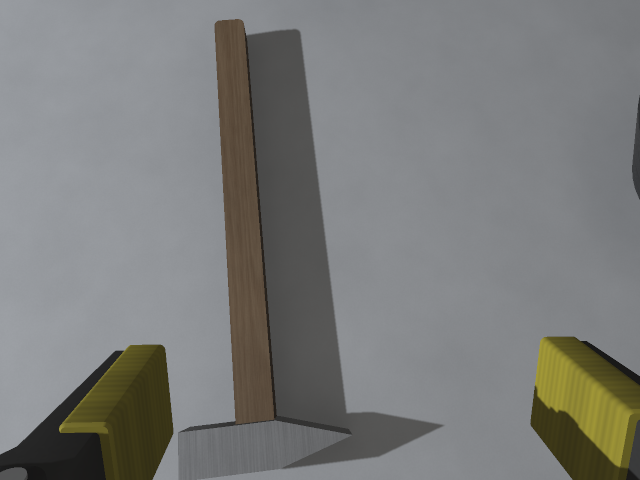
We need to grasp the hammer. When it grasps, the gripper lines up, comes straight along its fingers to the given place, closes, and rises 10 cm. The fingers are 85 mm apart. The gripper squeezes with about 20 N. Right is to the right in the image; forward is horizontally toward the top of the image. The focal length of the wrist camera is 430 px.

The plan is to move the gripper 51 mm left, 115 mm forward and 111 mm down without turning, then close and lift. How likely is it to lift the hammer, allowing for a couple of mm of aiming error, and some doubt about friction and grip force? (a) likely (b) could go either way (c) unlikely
c

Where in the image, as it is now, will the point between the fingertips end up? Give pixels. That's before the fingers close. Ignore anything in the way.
(238, 158)

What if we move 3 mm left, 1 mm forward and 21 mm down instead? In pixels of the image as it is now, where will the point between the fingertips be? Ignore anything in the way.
(334, 378)

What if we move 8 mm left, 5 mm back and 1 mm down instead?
(318, 409)
